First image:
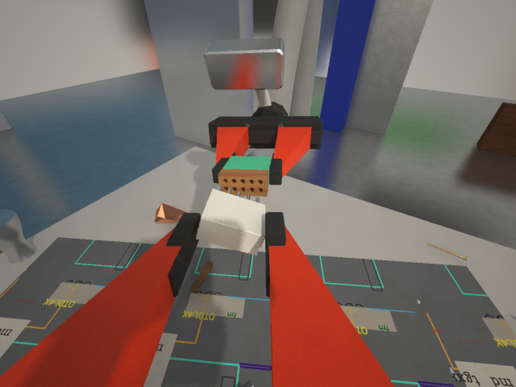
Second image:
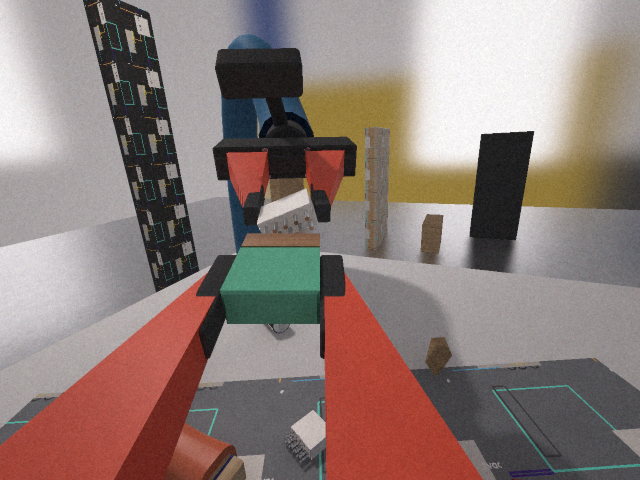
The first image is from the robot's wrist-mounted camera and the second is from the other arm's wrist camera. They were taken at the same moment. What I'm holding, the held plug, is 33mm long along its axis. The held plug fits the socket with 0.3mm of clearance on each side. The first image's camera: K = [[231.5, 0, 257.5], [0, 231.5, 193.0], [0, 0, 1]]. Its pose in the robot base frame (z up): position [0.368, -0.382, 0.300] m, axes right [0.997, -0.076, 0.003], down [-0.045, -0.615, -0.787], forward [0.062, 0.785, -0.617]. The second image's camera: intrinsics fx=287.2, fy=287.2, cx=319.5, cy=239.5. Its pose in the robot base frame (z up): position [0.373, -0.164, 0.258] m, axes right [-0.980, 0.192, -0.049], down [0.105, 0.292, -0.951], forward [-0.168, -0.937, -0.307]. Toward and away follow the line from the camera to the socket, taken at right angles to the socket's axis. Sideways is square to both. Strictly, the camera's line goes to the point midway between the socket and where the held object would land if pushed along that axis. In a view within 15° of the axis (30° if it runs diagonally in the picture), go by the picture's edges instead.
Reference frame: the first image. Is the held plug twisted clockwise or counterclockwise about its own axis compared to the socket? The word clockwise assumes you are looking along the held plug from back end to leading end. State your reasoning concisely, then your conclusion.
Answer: Across its leading end, its midline runs from (217, 190) to (257, 203)
Matched to the socket, that would run from (216, 197) to (258, 196)
So it's rolled about 21° clockwise
So: Clockwise
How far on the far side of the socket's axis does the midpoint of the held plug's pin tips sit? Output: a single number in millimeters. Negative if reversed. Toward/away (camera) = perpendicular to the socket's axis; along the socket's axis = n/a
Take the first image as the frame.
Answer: 0.0
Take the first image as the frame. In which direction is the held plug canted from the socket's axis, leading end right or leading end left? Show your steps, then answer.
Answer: Leading end at (237, 197)
30 mm back along its center line: (231, 233)
If it were straight, that would be at (223, 231)
The difference has a component of 8.2 px right
At about 2.44 px/mm, that's 8.2 / 2.44 = 3.4 mm
Its back end leans asin(3.4 / 30) = 7° that way, so its leading end points left
So: Left
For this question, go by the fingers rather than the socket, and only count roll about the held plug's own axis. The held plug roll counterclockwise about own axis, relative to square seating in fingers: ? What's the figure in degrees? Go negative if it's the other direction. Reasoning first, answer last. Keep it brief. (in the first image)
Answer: Across its leading end, its midline runs from (217, 190) to (257, 203)
Square in the fingers, that would run from (216, 197) to (258, 196)
So it's rolled about 21° clockwise
So: -21
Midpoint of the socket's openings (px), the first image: (242, 185)
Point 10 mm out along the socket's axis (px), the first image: (239, 193)
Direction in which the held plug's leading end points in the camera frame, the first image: [0.02, -0.49, 0.87]
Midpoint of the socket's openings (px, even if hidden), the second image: (284, 248)
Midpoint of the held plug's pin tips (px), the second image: (288, 232)
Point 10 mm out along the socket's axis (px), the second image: (287, 236)
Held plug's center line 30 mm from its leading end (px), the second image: (287, 208)
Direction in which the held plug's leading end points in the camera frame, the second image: [0.11, 0.45, -0.89]
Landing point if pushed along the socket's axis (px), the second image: (284, 248)
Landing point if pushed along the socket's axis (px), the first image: (242, 185)
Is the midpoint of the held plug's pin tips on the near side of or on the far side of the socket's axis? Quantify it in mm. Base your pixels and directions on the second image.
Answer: 0.0 mm
